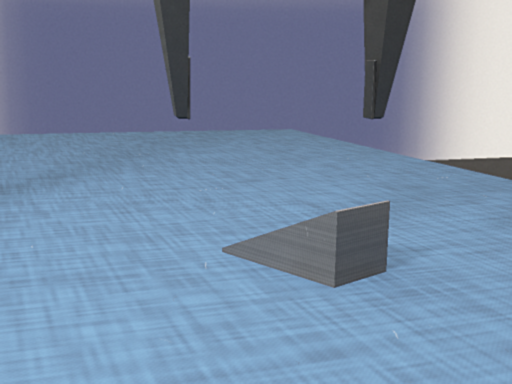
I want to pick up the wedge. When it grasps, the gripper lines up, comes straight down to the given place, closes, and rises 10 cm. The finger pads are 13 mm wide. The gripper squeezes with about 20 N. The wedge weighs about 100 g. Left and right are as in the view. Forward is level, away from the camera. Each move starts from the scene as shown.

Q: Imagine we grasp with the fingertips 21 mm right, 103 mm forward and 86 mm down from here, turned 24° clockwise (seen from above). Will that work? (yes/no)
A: no

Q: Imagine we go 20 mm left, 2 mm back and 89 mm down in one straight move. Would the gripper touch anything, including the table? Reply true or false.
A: true

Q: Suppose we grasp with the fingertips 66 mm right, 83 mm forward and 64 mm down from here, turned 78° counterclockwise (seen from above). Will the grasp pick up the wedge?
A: No.
